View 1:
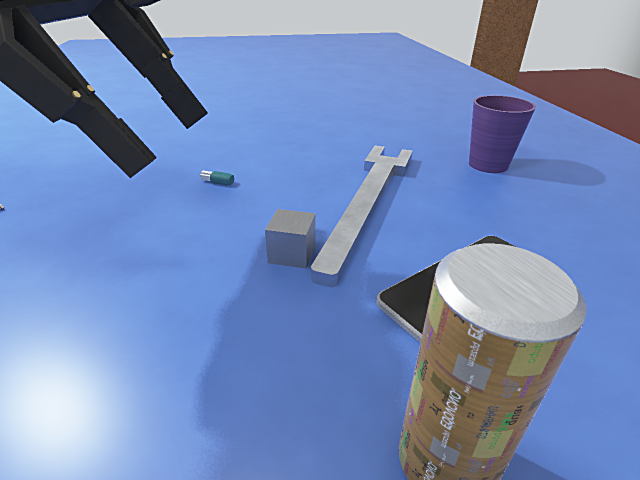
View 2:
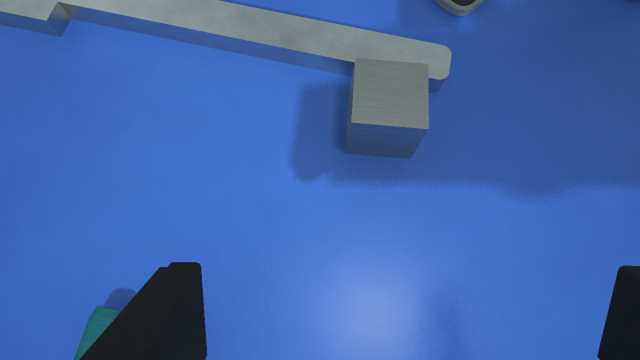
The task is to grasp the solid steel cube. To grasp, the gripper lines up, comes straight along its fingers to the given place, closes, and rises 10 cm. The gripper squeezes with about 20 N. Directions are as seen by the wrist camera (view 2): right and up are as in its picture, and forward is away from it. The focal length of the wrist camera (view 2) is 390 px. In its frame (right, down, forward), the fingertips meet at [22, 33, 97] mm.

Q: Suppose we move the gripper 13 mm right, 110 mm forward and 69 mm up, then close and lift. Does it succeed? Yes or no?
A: Yes

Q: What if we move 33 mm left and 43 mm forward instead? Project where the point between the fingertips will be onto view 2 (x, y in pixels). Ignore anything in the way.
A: [287, 271]

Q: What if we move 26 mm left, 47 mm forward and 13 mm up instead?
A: [307, 234]

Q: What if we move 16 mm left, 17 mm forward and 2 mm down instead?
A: [338, 297]
